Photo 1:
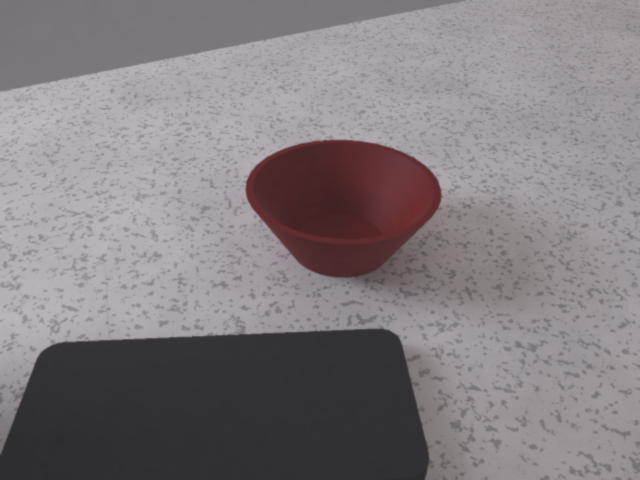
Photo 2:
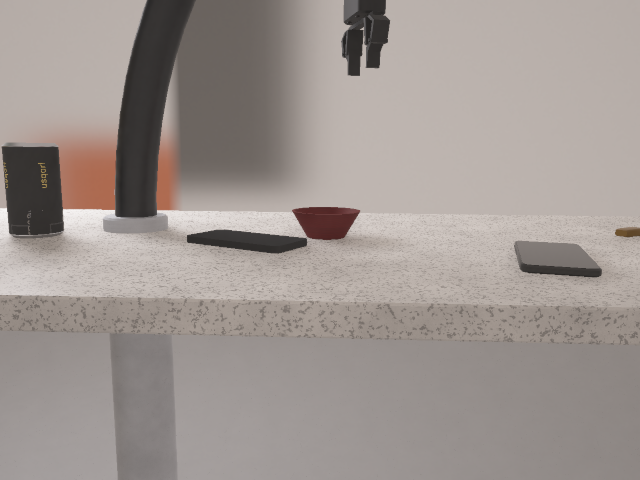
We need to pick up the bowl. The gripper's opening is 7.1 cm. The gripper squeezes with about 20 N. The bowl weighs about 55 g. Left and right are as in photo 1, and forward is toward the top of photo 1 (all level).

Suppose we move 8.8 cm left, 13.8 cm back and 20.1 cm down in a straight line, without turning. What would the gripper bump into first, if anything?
Nothing
